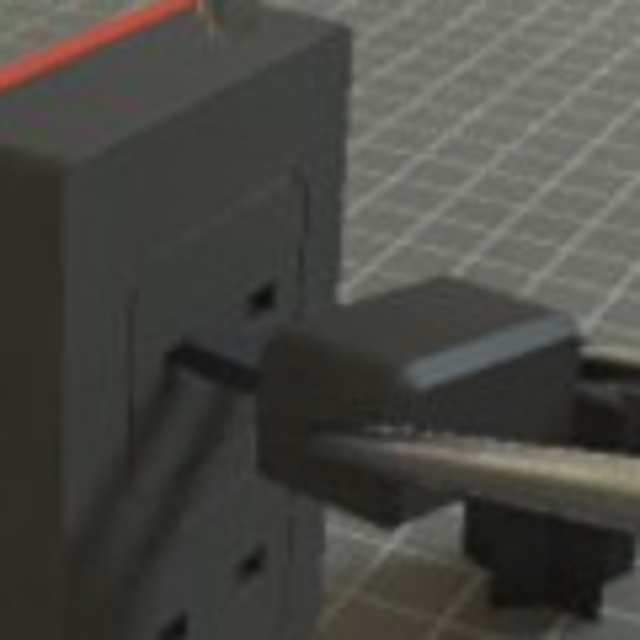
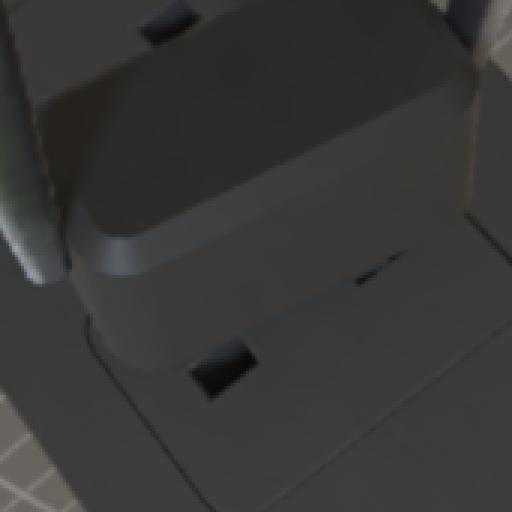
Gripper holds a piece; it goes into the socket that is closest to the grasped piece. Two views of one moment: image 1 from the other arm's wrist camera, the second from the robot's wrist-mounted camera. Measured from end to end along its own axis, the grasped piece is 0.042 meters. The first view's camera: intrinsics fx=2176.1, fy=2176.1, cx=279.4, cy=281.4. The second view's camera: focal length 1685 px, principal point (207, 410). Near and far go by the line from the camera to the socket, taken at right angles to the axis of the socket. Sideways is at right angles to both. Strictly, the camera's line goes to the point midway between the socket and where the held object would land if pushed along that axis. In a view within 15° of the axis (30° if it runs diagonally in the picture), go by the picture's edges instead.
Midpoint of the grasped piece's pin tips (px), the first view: (253, 334)
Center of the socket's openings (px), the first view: (221, 332)
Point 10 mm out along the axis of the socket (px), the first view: (282, 351)
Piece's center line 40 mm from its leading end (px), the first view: (483, 419)
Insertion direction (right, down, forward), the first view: [-0.86, -0.25, 0.45]
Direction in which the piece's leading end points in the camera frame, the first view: [-0.75, -0.26, 0.61]
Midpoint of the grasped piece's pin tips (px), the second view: (274, 306)
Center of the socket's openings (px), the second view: (297, 308)
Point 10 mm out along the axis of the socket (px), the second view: (276, 272)
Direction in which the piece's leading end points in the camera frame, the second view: [0.10, 0.42, 0.90]
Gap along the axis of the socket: 4.0 mm
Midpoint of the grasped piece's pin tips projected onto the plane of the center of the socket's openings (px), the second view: (282, 319)
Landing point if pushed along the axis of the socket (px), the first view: (229, 326)
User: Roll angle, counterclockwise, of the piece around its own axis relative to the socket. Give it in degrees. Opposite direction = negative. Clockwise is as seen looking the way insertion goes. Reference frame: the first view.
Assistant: -7
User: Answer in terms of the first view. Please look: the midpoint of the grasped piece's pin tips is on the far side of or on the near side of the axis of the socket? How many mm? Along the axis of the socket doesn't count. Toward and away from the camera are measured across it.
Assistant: Far side, 1.9 mm
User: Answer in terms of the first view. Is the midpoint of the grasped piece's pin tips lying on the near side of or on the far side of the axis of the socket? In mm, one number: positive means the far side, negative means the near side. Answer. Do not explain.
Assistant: 1.9
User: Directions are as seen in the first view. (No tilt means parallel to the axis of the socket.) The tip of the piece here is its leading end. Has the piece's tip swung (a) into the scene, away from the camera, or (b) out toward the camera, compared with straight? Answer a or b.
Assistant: a
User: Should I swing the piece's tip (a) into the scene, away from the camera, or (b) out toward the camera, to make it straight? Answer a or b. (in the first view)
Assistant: b
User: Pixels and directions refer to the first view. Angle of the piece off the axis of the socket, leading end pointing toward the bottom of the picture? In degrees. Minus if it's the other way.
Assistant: -3
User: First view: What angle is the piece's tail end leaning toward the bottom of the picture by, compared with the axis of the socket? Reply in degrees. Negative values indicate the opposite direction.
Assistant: 3
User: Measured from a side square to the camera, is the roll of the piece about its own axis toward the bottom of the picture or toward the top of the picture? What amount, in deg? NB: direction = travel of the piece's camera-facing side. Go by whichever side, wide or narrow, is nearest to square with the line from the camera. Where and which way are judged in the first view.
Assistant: Down, 25°
